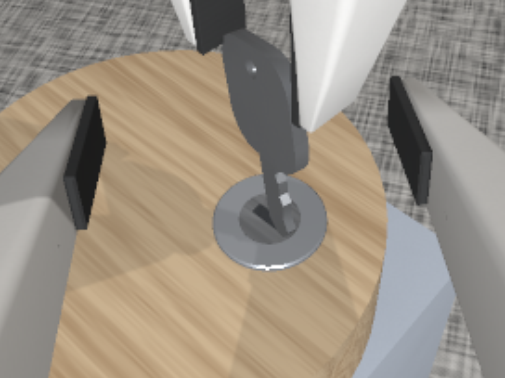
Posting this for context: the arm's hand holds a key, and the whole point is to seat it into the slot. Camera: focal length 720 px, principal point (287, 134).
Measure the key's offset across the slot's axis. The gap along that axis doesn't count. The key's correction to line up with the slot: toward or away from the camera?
Away
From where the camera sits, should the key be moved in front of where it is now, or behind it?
behind
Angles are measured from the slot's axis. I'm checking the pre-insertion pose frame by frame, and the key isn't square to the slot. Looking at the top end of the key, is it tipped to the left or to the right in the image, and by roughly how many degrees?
To the left, about 5°
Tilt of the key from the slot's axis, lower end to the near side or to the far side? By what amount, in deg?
near side, 18°
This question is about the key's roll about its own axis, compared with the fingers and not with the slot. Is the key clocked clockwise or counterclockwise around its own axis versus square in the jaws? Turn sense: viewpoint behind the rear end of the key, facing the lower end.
clockwise
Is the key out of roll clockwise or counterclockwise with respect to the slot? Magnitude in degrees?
clockwise, 16°
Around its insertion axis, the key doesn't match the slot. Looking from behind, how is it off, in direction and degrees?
Clockwise by 16°
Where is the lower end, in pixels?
(284, 232)
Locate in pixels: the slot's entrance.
(269, 217)
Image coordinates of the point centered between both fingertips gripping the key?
(267, 74)
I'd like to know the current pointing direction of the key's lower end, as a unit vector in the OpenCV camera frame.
[0.12, 0.84, 0.52]
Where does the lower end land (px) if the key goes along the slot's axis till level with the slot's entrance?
(284, 239)
